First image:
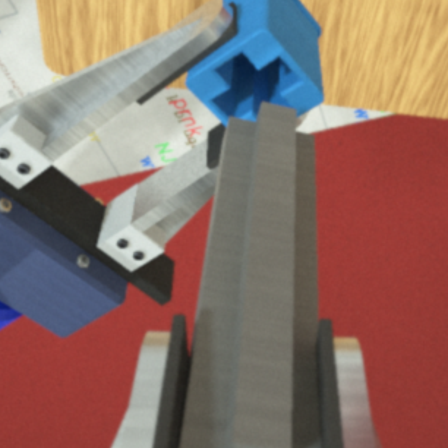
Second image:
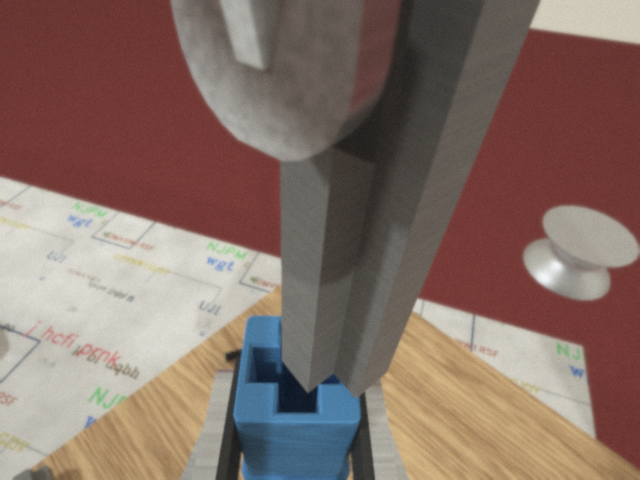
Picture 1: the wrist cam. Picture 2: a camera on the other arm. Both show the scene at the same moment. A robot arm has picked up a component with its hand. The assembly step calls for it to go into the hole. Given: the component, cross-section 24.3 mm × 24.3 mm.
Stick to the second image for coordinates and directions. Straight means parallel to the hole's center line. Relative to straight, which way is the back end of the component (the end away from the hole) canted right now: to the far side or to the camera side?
Camera side
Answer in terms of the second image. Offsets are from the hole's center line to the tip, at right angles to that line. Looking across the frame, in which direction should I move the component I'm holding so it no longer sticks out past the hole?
To the left.
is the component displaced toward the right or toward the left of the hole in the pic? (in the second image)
toward the right
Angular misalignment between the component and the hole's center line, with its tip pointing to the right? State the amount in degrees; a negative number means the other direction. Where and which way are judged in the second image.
-1.1
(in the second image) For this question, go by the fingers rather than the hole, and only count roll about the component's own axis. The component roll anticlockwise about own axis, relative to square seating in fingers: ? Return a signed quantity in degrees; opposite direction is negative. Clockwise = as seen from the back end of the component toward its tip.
-12.1
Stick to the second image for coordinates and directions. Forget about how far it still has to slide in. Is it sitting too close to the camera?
Yes
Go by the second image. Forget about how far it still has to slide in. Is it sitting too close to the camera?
Yes
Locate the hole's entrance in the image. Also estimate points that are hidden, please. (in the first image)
(255, 92)
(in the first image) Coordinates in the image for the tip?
(268, 135)
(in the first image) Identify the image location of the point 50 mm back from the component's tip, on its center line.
(258, 286)
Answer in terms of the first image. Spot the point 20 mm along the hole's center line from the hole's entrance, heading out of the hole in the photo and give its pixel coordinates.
(252, 135)
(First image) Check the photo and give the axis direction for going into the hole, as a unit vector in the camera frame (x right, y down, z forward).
[0.03, -0.61, 0.79]
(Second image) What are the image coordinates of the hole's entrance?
(298, 363)
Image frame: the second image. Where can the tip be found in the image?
(335, 348)
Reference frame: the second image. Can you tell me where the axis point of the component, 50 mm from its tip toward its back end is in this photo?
(366, 184)
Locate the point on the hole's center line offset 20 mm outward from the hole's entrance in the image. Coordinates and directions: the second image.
(299, 317)
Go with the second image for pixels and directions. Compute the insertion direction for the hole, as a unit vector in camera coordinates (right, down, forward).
[-0.04, 0.72, 0.69]
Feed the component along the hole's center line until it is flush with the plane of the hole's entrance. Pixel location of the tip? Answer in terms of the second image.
(332, 369)
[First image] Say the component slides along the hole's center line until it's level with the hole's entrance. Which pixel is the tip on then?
(268, 114)
